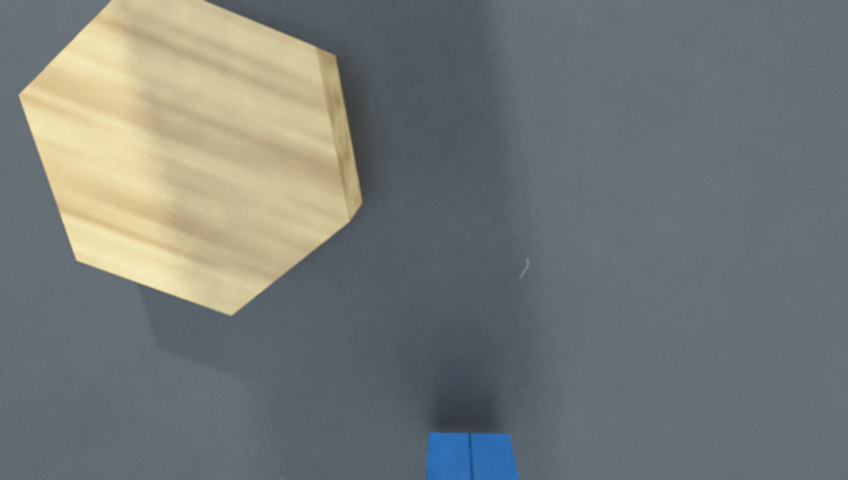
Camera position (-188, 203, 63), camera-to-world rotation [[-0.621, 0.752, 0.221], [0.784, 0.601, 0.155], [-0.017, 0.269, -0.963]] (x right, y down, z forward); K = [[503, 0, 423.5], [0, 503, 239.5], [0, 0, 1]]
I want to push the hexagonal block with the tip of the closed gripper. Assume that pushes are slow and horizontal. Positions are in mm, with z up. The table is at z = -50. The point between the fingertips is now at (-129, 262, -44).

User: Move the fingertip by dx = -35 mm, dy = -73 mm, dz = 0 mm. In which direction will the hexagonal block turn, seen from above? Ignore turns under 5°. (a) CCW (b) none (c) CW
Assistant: a
